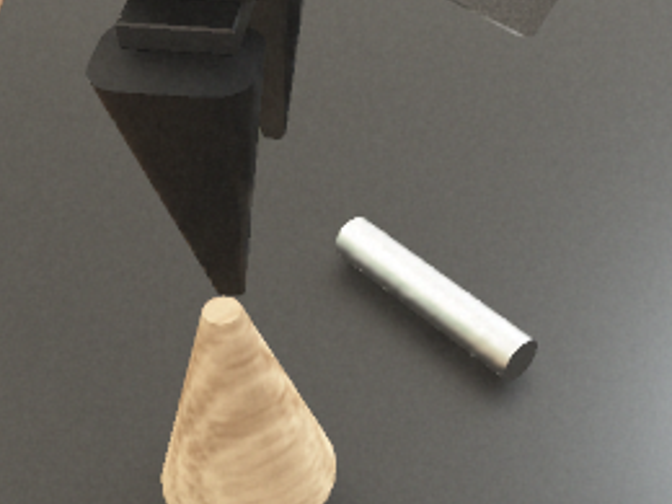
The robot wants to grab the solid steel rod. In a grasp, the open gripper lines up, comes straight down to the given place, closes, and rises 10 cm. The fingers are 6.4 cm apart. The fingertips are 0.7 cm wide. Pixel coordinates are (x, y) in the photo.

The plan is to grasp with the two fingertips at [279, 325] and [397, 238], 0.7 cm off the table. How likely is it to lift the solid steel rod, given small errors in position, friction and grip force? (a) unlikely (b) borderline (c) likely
c
